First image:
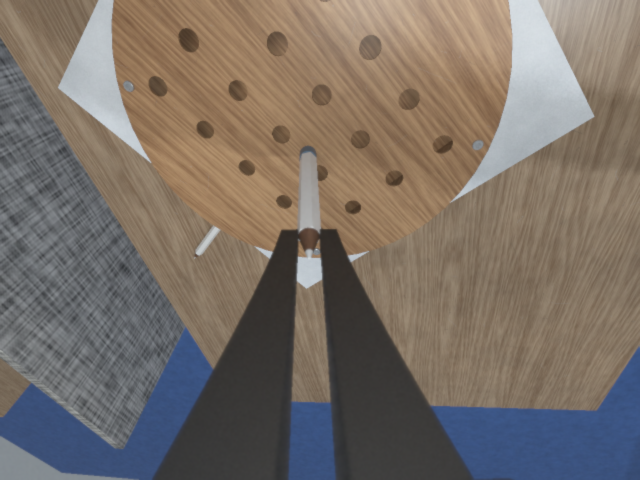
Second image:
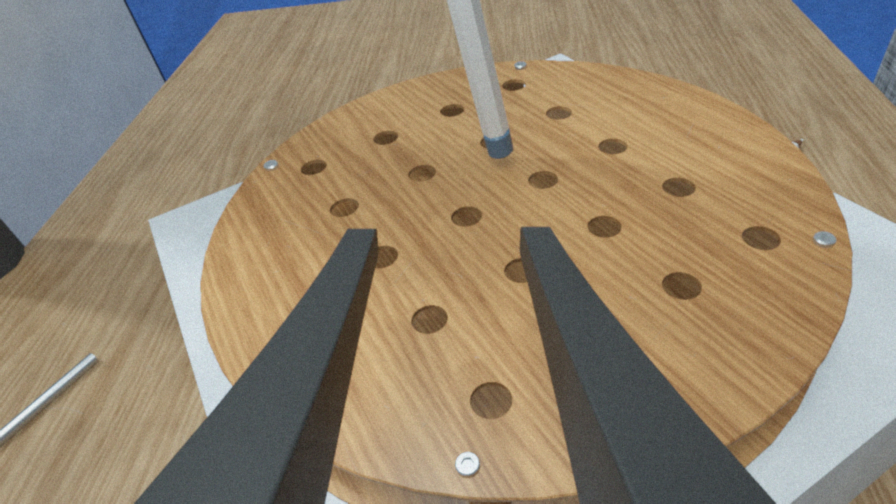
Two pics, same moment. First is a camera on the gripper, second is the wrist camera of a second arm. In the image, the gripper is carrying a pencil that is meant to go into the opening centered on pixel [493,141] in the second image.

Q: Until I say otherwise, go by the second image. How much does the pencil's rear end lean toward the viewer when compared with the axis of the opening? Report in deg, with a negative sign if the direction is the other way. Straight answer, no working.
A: 0
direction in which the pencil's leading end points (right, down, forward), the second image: [0.26, 0.70, 0.66]
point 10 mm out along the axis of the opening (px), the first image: (317, 180)

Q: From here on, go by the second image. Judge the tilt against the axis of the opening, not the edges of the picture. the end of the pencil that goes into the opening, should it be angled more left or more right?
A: left

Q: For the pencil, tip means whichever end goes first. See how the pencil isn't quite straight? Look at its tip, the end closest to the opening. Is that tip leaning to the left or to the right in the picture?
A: Right
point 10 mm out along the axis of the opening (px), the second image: (491, 120)
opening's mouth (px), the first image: (319, 173)

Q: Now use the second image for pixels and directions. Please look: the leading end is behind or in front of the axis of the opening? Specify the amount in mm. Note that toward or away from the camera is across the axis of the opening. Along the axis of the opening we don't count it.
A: in front, 17.0 mm

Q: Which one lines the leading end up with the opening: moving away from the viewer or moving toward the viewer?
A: away
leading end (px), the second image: (501, 152)
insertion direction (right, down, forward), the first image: [0.12, -0.62, 0.77]

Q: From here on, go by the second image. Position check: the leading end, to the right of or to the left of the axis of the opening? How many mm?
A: right, 2.8 mm

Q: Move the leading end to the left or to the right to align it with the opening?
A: left
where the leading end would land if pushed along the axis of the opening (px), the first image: (309, 149)
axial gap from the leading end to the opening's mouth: 5.7 mm
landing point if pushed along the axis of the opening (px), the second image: (502, 164)
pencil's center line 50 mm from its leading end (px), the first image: (308, 192)
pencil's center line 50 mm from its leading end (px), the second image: (470, 30)
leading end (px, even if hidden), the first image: (307, 153)

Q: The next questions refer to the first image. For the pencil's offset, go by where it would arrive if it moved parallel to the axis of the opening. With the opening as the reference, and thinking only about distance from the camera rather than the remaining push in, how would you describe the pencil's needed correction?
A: Further from the camera
